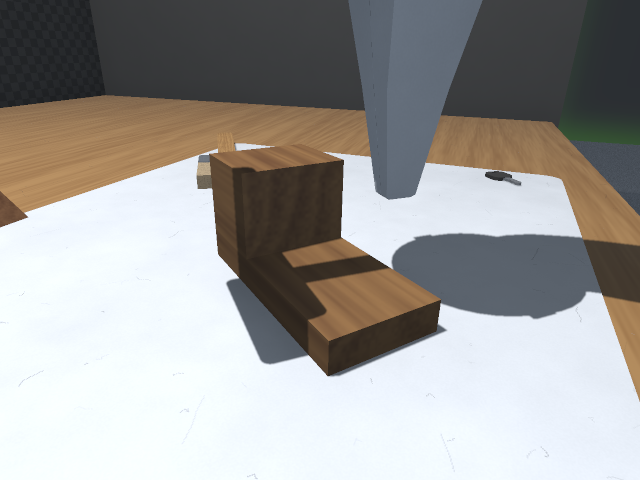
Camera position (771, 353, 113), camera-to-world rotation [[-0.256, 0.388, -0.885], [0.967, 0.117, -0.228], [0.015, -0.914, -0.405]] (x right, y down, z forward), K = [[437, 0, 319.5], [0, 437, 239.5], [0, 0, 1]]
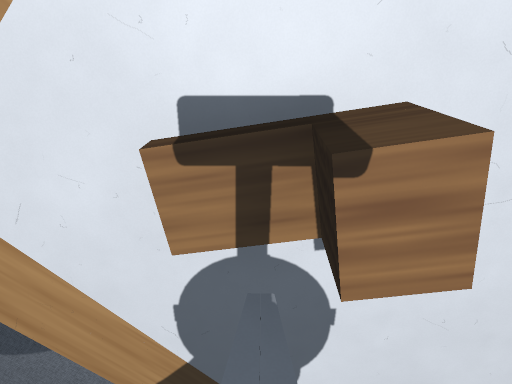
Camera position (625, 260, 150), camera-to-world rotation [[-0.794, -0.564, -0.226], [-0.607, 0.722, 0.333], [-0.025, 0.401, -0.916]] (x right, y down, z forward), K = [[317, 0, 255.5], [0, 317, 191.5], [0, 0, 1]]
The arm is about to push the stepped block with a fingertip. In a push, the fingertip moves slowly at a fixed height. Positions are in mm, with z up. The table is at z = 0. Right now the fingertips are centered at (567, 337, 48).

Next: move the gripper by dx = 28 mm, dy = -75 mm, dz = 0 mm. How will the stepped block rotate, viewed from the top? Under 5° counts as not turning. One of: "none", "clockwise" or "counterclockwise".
clockwise

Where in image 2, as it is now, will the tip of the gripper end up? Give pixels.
(335, 123)

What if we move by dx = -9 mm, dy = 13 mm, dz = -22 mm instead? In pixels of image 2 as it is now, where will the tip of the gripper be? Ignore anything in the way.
(259, 298)

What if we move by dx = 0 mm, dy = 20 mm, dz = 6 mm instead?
(231, 344)
